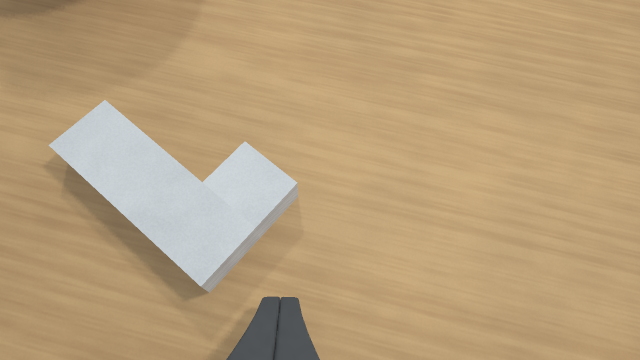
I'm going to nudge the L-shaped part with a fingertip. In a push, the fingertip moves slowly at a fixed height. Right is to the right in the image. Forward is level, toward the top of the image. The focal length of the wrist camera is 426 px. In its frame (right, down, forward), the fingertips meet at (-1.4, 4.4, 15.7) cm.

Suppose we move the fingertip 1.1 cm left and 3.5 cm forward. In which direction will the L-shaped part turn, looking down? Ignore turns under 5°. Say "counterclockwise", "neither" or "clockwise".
counterclockwise
